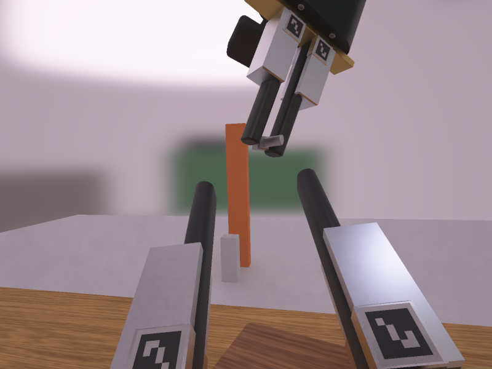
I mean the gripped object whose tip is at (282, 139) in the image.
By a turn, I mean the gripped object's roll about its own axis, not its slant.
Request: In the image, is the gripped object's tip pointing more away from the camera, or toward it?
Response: toward
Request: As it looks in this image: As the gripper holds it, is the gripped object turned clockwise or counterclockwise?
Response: counterclockwise
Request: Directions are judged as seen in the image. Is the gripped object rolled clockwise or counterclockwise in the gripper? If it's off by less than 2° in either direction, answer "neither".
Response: counterclockwise
